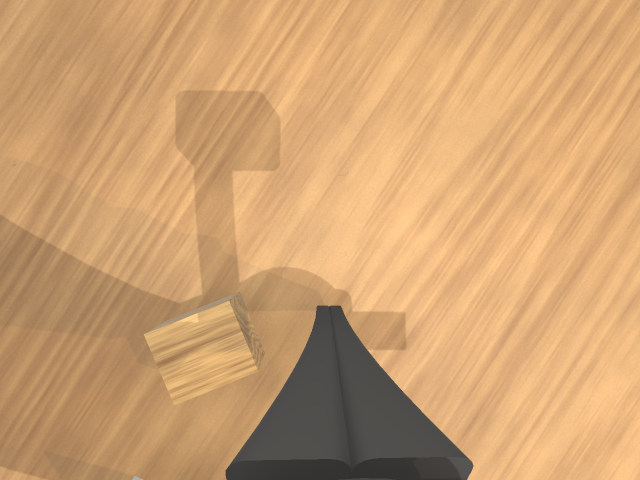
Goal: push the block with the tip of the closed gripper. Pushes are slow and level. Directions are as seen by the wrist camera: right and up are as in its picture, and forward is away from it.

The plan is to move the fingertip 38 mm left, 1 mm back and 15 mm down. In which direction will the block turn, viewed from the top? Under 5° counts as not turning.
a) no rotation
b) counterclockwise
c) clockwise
c

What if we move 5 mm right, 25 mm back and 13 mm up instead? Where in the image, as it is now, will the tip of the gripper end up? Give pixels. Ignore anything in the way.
[343, 294]

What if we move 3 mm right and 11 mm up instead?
[334, 287]

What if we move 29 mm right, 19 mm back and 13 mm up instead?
[404, 292]

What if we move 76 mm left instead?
[168, 310]
